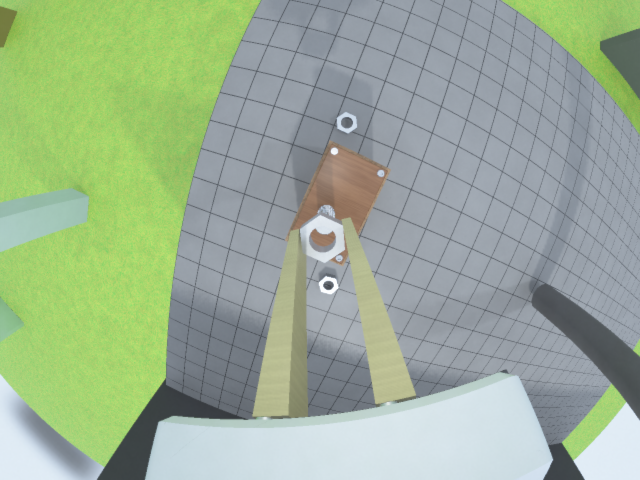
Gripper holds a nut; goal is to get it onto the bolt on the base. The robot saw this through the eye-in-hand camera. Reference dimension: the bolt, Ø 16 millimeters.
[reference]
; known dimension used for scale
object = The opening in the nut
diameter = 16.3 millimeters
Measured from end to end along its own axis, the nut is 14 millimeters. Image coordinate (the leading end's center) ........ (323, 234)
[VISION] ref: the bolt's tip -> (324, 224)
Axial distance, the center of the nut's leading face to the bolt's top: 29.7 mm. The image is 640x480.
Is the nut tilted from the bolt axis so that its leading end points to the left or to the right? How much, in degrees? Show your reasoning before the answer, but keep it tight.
Leading end at (323, 234)
10 mm back along its center line: (322, 238)
If it were straight, that would be at (322, 238)
The difference has a component of 0.0 px to the right
At about 1.65 px/mm, that's 0.0 / 1.65 = 0.0 mm
Its tail end leans asin(0.0 / 10) = 0° that way
=> 0 deg
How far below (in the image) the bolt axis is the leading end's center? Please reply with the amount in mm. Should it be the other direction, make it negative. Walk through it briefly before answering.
Leading end at (323, 234), bolt at (324, 224)
Gap along the axis ≈ 29.7 mm
Pushed straight on, it lands at (324, 224)
Its miss has a component of 0.0 px toward the bottom of the picture
Scale that way ≈ 1.31 px/mm
Offset = 0.0 / 1.31 = 0.0 mm
=> 0.0
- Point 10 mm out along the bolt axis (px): (324, 227)
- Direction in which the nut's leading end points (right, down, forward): [0.04, -0.26, 0.97]
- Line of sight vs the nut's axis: 14 deg
